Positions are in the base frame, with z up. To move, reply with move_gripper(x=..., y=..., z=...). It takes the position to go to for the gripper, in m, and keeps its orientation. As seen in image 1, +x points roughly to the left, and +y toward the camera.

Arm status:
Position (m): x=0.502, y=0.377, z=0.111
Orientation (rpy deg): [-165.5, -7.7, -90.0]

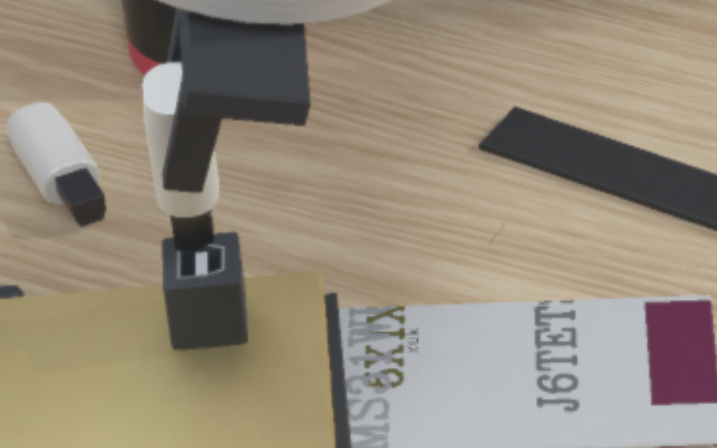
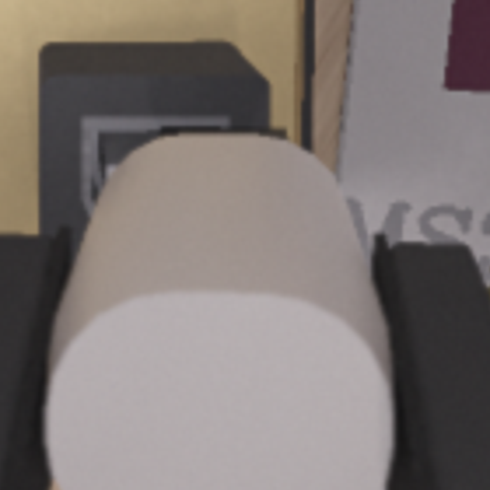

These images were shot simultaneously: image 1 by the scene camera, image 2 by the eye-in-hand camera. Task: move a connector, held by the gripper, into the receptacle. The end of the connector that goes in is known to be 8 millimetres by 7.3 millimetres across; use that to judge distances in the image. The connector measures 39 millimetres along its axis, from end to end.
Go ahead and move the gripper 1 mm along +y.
move_gripper(x=0.502, y=0.378, z=0.111)
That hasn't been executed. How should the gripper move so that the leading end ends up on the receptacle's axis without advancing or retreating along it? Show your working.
Now at x=0.502, y=0.377, z=0.111
Move by x=-0.001, y=0.004, z=0.000
x: 0.502 - 0.001 = 0.501
y: 0.377 + 0.004 = 0.381
z: 0.111 + 0.000 = 0.111
Answer: move_gripper(x=0.501, y=0.381, z=0.111)
